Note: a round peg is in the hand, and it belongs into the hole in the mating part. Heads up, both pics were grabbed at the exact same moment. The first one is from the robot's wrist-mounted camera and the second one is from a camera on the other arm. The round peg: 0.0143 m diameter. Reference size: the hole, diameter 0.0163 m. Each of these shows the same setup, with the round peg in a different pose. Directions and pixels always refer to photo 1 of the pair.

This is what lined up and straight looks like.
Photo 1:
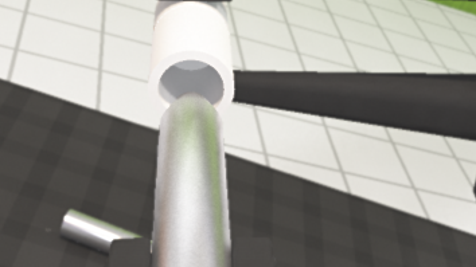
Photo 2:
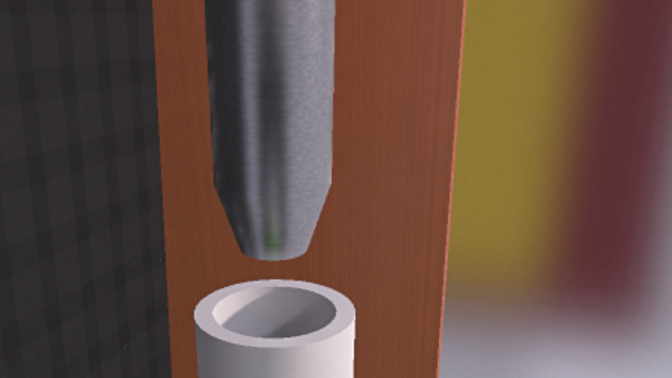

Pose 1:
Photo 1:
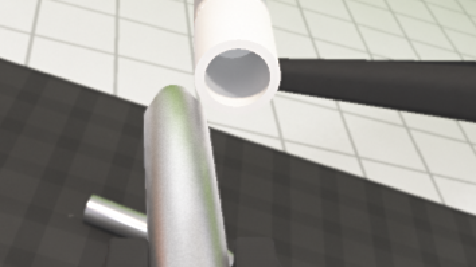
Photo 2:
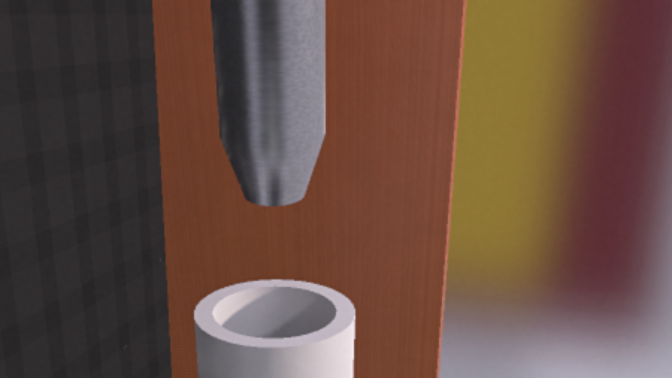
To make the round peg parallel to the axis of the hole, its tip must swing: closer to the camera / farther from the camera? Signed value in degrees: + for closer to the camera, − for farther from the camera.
-1
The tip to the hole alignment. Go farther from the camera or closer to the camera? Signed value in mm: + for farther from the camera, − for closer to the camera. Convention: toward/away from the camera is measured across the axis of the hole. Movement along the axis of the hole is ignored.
+0.9
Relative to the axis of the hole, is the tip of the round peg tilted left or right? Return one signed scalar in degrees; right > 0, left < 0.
-4
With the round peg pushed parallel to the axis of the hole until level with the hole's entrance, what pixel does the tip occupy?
x=174, y=77

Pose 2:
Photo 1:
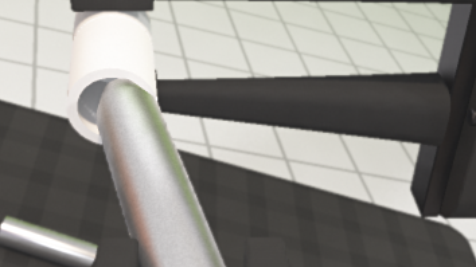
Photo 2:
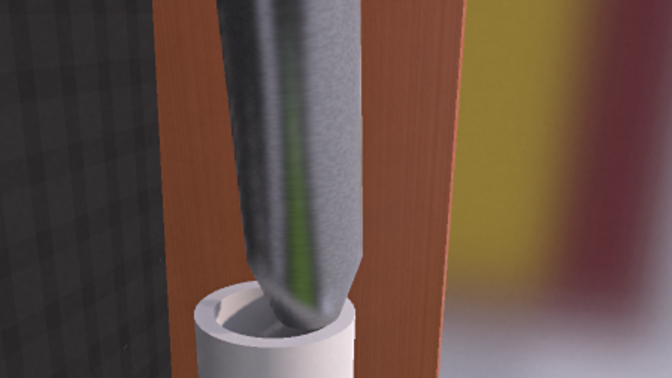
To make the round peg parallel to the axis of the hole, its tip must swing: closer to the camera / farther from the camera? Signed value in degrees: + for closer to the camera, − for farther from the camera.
-3
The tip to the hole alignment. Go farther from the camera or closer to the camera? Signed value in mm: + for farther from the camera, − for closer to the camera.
+4.4
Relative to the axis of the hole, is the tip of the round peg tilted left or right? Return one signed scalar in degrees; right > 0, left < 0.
-11
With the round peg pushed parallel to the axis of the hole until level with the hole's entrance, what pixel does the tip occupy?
x=120, y=91

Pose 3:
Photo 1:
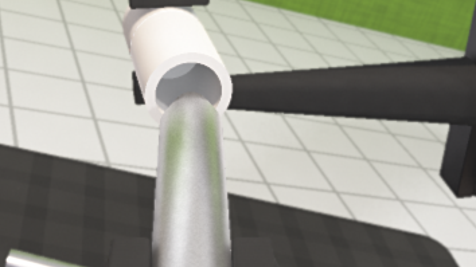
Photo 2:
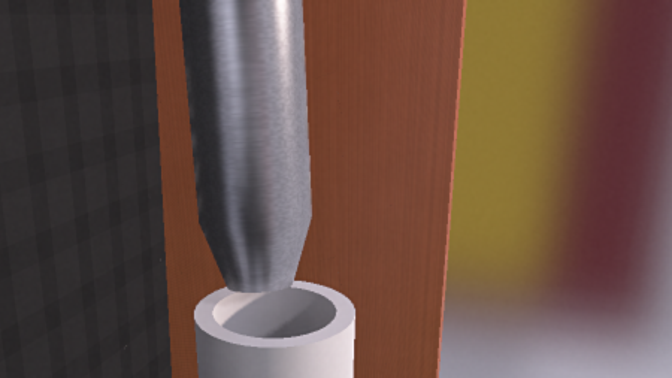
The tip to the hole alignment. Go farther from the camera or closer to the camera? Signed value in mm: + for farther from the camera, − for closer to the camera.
-1.7
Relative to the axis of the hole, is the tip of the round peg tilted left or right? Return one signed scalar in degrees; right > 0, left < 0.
+11
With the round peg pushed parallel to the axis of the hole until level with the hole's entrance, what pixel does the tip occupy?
x=188, y=100
